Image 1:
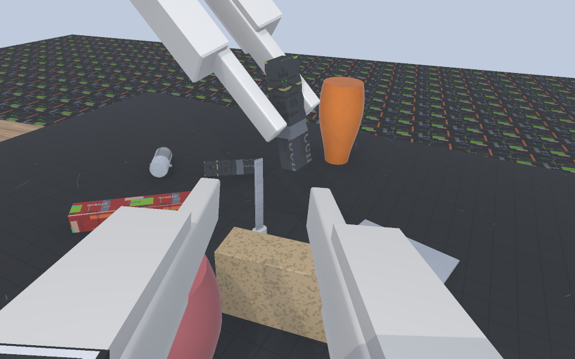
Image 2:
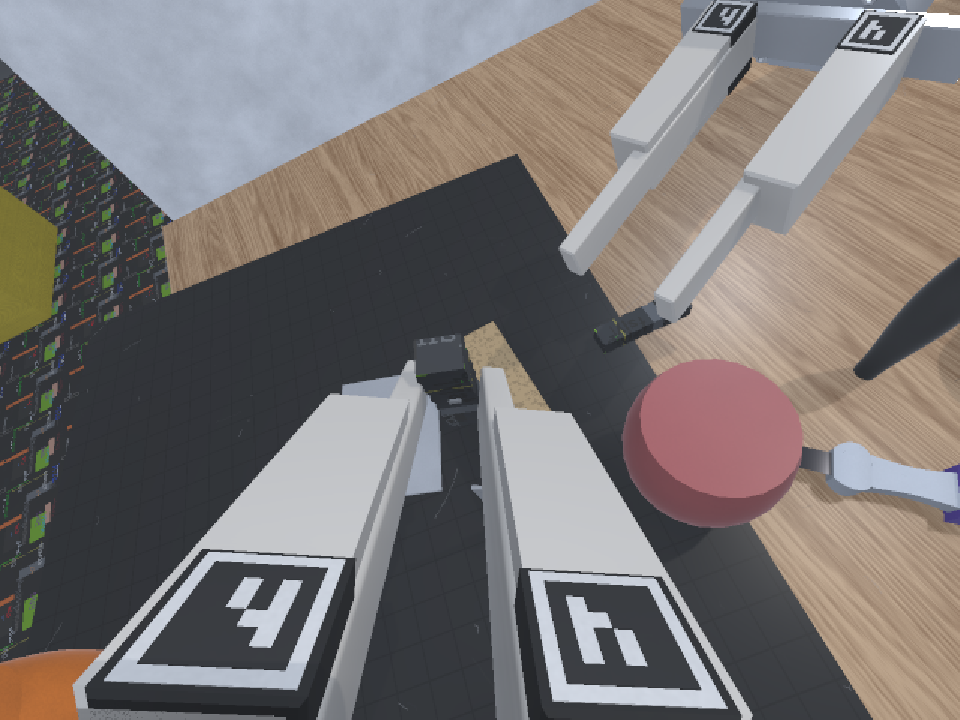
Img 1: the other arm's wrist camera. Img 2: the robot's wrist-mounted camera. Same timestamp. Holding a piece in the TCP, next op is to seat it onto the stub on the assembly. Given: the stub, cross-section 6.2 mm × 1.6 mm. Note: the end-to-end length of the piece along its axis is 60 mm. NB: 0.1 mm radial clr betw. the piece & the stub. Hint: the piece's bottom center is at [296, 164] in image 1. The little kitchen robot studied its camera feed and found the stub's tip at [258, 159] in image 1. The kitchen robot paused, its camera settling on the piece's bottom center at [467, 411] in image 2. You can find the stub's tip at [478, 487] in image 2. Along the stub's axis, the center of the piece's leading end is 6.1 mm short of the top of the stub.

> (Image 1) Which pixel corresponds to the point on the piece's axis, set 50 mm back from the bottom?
[284, 78]

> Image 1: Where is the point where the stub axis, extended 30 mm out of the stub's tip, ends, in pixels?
[258, 113]

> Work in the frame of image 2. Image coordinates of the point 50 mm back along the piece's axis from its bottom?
[444, 367]

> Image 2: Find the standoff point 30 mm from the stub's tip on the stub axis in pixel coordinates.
[458, 465]

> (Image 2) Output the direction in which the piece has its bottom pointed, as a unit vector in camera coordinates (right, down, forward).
[0.11, 0.37, 0.92]

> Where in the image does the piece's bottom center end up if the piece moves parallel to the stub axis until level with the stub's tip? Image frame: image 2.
[470, 416]

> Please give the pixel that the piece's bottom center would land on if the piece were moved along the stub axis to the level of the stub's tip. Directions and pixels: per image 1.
[296, 173]

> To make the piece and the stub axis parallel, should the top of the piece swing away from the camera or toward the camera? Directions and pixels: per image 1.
Toward

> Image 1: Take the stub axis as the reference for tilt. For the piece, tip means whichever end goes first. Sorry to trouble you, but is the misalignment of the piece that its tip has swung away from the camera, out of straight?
No

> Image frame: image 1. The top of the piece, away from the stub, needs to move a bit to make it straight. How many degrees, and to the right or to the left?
10° to the right

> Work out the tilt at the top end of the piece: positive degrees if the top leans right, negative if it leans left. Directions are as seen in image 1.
-10°

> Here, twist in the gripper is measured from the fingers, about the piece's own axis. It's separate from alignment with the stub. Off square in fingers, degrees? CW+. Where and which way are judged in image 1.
-10°

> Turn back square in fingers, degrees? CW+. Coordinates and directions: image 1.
+10°

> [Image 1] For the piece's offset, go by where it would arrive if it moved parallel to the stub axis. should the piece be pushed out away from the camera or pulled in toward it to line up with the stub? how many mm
pushed out away from the camera, 18.3 mm

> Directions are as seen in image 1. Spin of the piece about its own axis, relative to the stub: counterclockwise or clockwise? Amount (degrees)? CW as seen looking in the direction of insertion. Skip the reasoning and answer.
Counterclockwise, 10°

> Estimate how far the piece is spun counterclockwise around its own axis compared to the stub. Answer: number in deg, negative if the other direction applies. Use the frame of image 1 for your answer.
10

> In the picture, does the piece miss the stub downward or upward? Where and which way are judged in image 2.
It misses upward in the picture.
